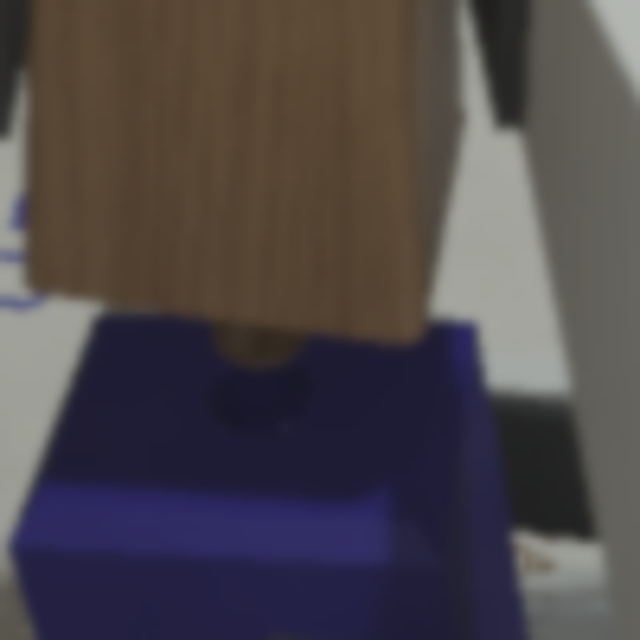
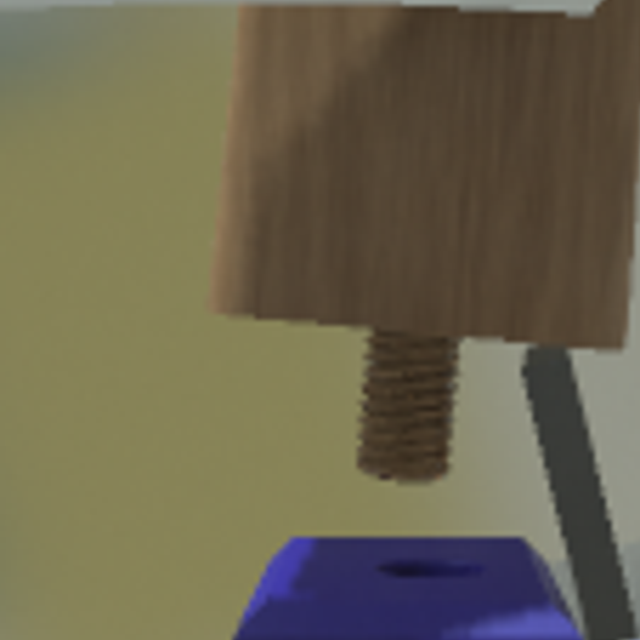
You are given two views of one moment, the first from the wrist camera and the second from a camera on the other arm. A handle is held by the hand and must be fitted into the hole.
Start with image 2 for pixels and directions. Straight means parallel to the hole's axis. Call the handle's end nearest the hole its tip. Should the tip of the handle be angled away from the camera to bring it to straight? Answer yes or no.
no

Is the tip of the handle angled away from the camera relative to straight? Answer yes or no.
yes

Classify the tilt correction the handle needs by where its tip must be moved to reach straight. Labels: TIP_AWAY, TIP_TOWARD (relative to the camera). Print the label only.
TIP_TOWARD

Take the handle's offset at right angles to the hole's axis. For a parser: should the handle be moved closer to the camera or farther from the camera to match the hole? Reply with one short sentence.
It should be moved farther from the camera.

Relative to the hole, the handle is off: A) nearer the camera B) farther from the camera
A

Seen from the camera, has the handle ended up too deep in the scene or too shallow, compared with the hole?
Too shallow

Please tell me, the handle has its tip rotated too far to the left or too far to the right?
Too far to the left.

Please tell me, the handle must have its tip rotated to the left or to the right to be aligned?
To the right.

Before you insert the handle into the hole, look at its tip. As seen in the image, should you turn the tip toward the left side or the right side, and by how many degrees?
The right side, 5 degrees

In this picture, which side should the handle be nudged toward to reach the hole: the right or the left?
It should be nudged toward the right.
